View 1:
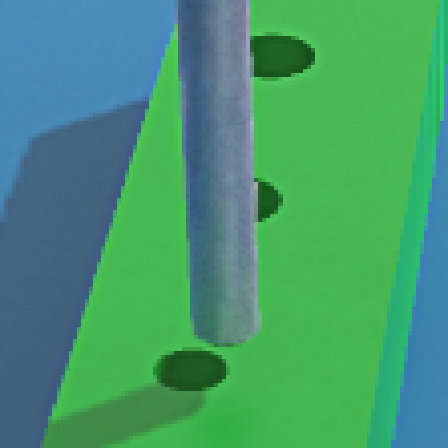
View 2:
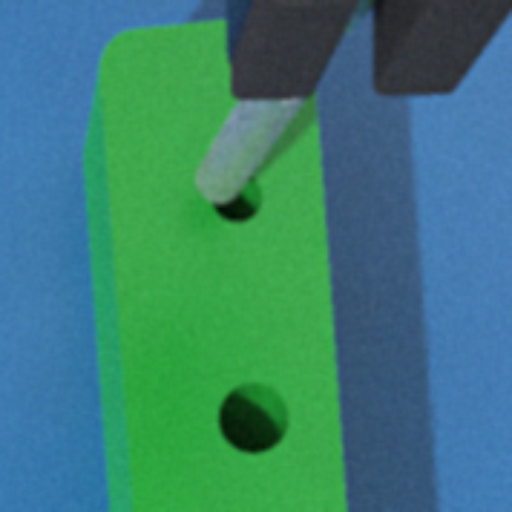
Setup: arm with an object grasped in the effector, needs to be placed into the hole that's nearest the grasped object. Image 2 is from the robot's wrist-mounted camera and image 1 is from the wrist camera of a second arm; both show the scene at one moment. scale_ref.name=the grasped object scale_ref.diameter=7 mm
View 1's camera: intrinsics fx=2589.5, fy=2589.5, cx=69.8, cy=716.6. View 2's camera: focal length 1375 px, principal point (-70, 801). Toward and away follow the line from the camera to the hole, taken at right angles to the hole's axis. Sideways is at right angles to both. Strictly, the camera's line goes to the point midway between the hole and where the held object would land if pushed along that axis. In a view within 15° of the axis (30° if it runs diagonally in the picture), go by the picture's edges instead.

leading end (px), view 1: (225, 333)
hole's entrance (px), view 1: (190, 370)
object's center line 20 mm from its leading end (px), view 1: (218, 151)
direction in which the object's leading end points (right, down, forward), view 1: [0.07, 0.79, 0.61]
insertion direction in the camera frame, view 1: [0.04, 0.74, 0.68]
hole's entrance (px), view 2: (237, 197)
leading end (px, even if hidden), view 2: (218, 179)
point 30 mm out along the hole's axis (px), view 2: (282, 100)
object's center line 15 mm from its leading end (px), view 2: (244, 141)
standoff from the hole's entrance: 5 mm
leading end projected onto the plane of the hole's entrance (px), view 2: (212, 195)
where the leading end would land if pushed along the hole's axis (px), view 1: (225, 376)
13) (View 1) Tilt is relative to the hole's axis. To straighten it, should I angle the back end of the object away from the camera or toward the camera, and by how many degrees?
Toward the camera, 5 degrees
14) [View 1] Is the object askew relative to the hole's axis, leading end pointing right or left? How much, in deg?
2° right
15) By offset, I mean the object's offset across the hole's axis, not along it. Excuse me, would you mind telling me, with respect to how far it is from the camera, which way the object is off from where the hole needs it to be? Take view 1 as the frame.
Too near the camera
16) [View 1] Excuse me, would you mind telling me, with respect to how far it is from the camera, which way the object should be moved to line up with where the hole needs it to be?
Farther from the camera
